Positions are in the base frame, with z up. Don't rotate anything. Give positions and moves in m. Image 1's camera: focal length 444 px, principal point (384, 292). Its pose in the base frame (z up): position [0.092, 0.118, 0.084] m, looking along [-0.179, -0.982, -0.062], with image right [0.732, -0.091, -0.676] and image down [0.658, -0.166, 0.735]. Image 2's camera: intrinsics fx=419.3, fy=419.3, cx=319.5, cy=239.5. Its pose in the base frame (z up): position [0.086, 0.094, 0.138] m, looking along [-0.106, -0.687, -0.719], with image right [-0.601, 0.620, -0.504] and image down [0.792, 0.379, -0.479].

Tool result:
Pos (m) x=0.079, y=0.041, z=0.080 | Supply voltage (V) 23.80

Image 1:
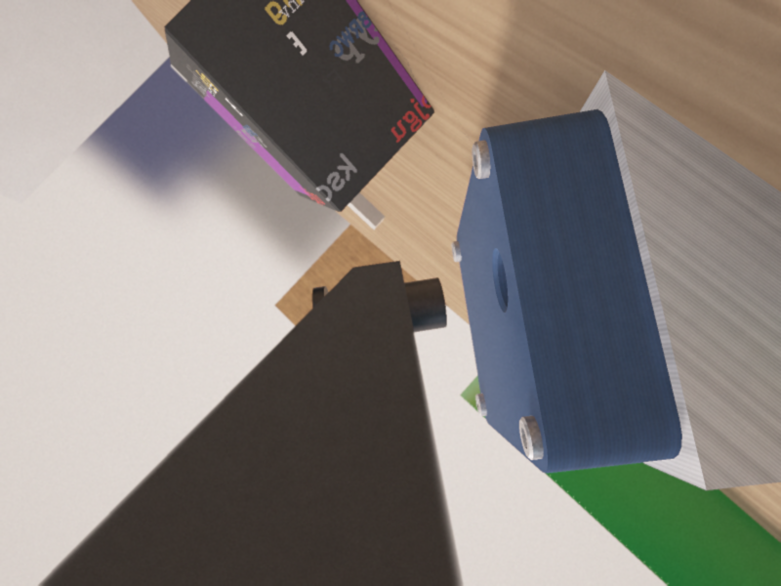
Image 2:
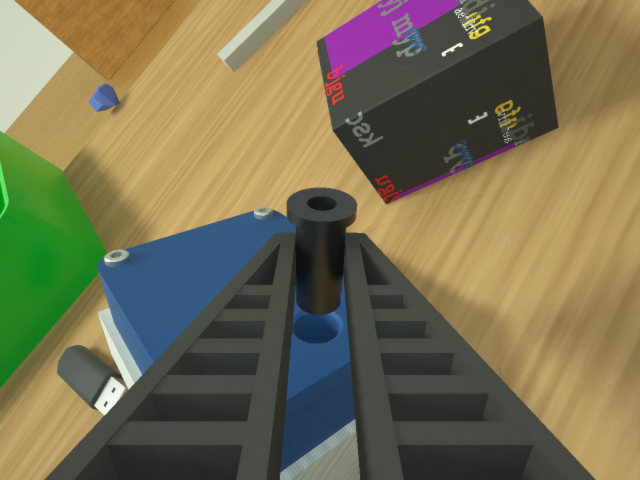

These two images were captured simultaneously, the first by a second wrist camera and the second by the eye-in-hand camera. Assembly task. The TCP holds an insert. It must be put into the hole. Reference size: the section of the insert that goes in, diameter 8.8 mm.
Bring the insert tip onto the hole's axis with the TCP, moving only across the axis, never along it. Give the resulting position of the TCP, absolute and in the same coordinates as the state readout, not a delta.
x=0.077, y=0.036, z=0.078
